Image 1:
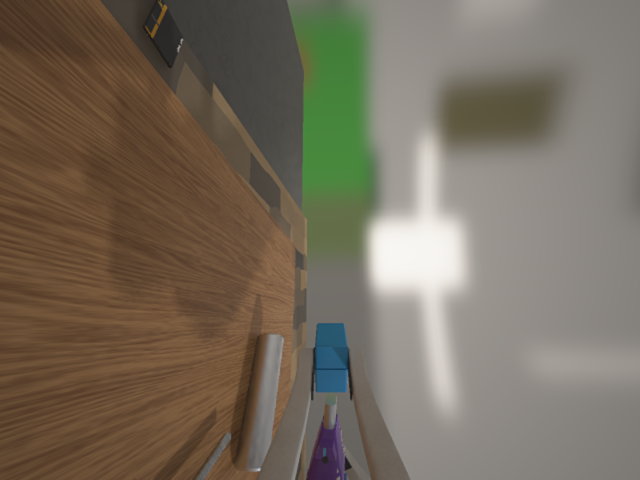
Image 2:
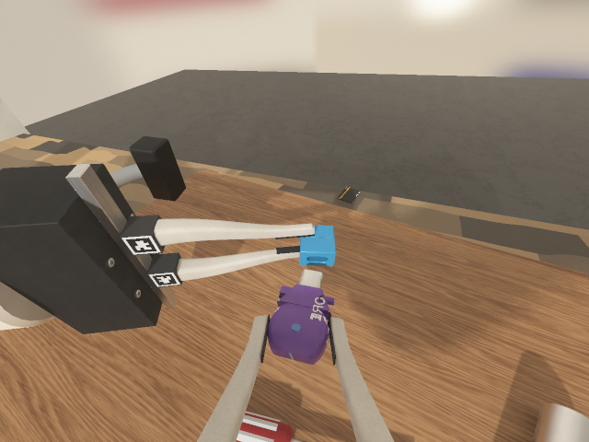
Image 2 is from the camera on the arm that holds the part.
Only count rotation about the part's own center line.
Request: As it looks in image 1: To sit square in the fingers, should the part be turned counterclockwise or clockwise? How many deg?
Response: Counterclockwise, 7°

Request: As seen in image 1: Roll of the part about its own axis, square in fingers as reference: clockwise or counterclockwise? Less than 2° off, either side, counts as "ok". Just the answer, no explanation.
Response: Clockwise

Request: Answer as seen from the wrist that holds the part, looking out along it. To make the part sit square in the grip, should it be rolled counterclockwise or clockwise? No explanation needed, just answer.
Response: Clockwise
